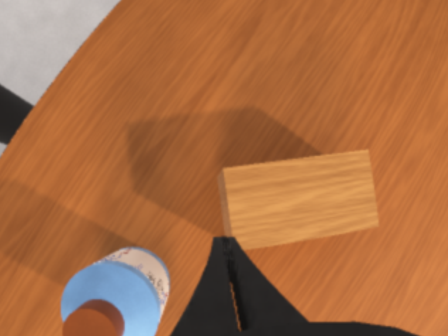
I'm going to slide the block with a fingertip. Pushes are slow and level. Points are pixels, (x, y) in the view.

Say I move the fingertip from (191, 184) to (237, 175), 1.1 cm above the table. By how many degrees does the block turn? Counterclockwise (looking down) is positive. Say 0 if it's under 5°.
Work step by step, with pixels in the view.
In the view, it goes mostly right.
The center of mass is at (292, 199). Projected to the push's height, it's at (284, 200).
The push's line passes above the center of mass.
Pushing right, above the center of mass, turns it clockwise.
Answer: -7
